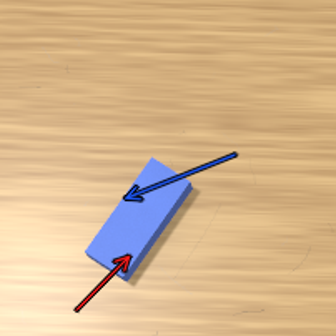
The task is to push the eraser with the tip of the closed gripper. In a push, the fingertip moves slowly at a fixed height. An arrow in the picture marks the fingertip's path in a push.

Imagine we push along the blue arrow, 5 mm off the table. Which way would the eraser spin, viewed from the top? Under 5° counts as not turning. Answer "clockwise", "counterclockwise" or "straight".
counterclockwise

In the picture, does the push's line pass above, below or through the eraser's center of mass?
Above it

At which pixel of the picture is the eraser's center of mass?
(139, 219)

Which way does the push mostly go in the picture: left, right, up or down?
left

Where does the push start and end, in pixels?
From (235, 154) to (126, 198)
